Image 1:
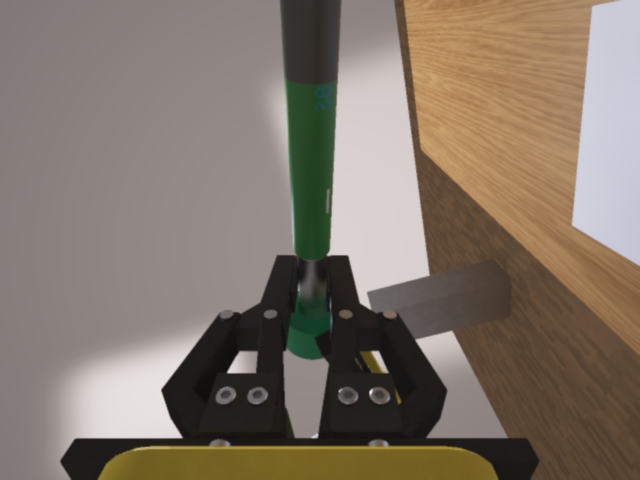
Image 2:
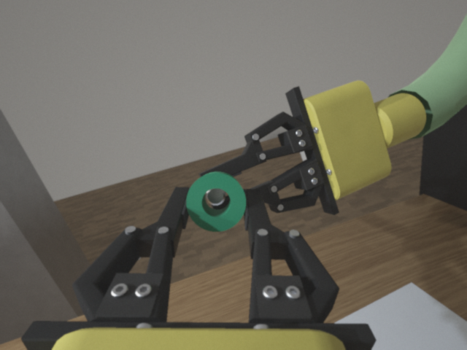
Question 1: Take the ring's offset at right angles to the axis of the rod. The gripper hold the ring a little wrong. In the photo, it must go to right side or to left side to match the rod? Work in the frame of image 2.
Left side

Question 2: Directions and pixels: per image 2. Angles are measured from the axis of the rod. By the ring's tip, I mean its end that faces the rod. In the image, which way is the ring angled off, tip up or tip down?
Tip down
